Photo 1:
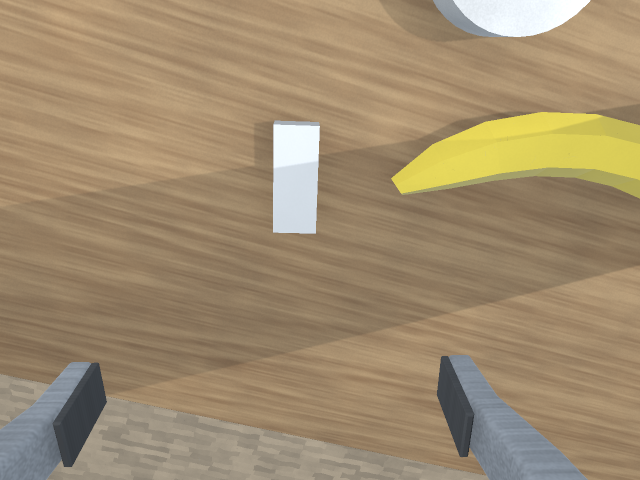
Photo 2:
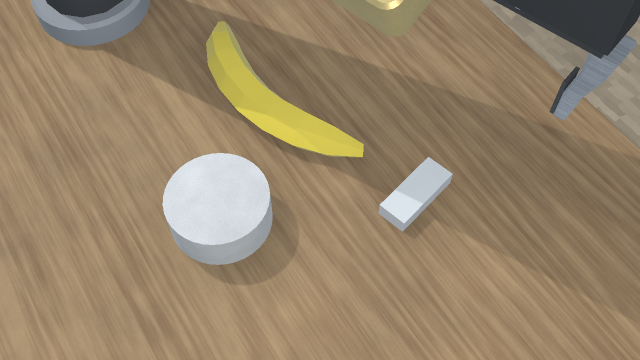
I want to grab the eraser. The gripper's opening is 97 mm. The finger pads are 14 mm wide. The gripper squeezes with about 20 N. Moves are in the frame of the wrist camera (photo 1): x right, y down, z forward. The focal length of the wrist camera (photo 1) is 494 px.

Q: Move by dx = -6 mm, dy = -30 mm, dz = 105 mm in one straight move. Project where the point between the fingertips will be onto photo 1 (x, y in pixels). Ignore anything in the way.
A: (281, 260)

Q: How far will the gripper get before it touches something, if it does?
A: All the way
